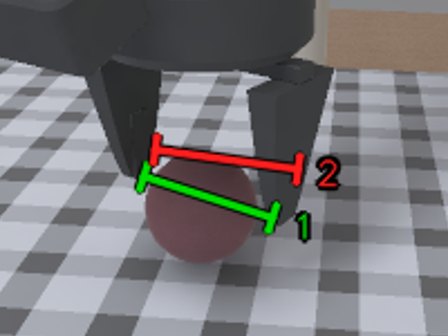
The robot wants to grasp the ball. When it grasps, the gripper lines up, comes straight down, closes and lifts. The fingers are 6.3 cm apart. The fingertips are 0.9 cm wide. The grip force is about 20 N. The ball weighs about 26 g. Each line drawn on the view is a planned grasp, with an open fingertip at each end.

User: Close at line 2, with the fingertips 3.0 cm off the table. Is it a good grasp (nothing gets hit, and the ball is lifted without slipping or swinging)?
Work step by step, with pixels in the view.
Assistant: Open fingertips: (155, 149) and (298, 169)
Way in: clear.
Between the pads: nothing. They close 0.3 cm to the side of it.
Answer: No
